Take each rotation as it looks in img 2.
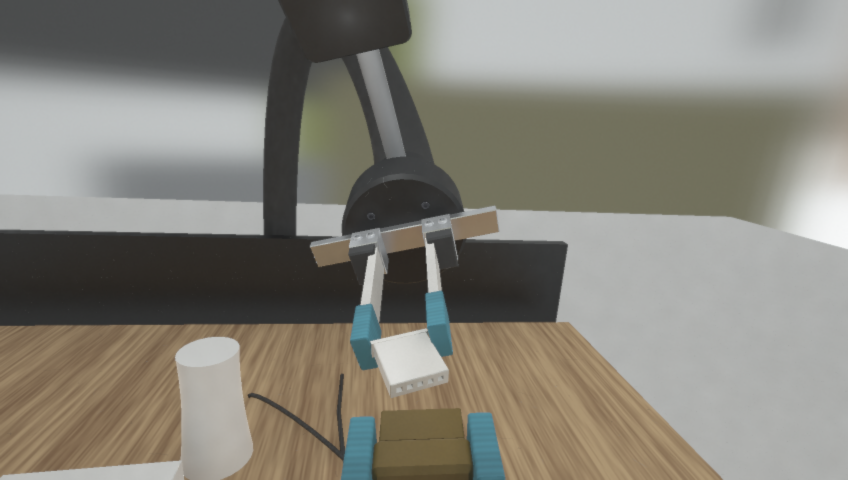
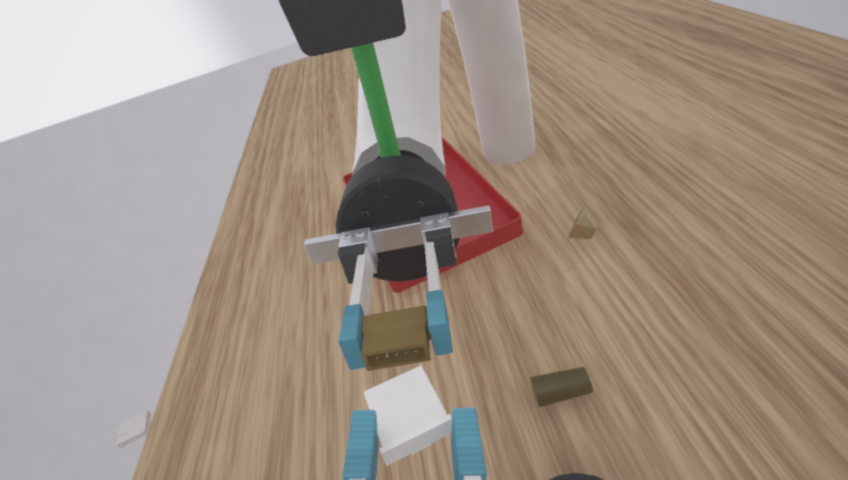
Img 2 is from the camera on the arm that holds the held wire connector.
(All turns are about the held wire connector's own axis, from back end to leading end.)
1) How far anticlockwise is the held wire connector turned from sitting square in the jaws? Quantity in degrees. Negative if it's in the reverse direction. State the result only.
12.7
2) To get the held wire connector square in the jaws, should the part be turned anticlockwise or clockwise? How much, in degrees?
12.7 degrees clockwise
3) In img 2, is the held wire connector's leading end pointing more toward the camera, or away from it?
Away
